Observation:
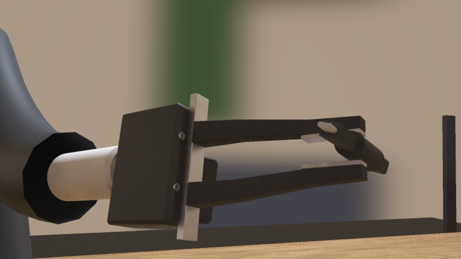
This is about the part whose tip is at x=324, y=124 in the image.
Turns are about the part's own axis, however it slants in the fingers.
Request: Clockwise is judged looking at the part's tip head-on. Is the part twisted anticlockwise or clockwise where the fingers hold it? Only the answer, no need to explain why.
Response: Clockwise
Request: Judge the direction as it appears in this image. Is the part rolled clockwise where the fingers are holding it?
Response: Yes
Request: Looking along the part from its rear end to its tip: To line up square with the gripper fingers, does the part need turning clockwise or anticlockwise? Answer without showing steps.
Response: Clockwise
